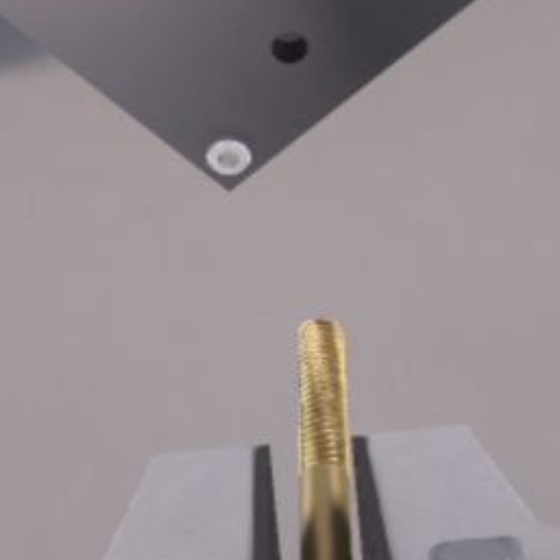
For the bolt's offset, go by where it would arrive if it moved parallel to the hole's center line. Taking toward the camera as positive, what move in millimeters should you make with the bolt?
7.0 mm

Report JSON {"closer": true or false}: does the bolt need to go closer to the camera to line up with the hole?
{"closer": true}

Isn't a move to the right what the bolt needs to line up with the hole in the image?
No

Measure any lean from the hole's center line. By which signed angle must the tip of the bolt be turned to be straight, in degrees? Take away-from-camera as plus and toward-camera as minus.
+3°

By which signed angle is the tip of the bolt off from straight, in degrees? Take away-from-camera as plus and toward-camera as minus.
-3°

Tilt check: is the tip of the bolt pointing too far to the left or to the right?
right

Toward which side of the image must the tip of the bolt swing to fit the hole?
Left

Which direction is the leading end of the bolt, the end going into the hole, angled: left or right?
right
